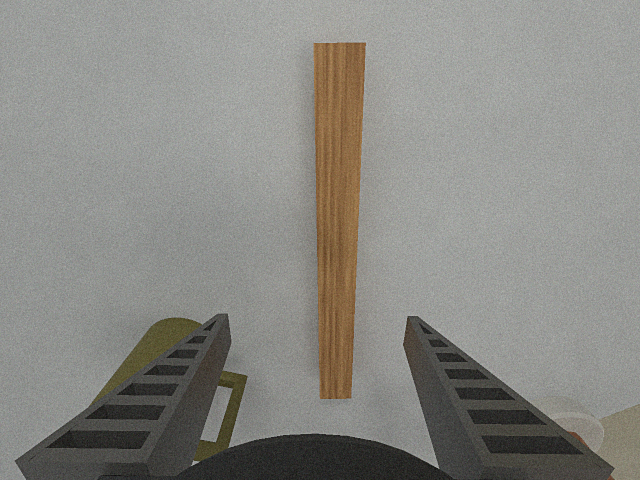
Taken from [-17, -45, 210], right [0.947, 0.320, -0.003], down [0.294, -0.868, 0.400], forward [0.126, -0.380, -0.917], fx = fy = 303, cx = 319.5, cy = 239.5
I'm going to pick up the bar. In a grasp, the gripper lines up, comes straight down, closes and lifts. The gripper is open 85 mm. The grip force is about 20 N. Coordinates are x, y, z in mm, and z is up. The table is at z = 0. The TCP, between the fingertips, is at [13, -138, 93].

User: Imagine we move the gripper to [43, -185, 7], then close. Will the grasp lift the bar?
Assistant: Yes.

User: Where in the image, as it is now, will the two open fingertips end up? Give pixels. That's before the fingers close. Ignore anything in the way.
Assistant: [283, 310] and [387, 311]

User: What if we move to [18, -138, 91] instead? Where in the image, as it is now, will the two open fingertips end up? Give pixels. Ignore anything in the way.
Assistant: [242, 328] and [414, 330]

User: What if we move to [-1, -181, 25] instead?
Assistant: [225, 305] and [340, 307]
